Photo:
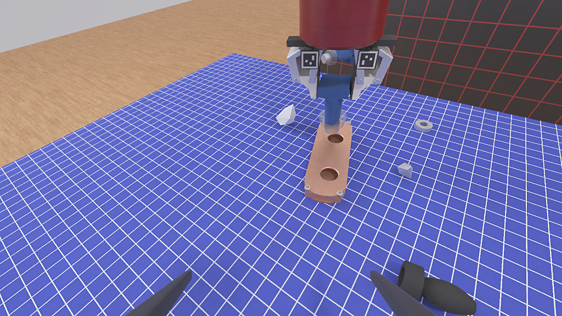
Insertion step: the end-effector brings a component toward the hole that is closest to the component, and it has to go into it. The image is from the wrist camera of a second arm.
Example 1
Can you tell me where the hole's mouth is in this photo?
[335, 137]
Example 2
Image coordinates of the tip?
[331, 130]
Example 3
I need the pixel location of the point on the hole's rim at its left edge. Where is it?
[328, 137]
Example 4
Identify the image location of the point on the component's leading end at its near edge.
[331, 134]
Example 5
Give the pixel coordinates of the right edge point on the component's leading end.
[338, 130]
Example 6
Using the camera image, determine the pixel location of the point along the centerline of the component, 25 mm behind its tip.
[332, 112]
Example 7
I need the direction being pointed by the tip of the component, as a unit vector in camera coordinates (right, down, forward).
[0.09, 0.72, 0.69]
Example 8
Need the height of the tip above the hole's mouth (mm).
10.6
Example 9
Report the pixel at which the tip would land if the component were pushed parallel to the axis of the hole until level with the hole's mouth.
[330, 137]
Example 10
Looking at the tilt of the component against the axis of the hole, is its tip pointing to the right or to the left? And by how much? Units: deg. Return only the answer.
1 degree right
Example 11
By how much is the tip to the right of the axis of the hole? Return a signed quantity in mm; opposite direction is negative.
-5.8
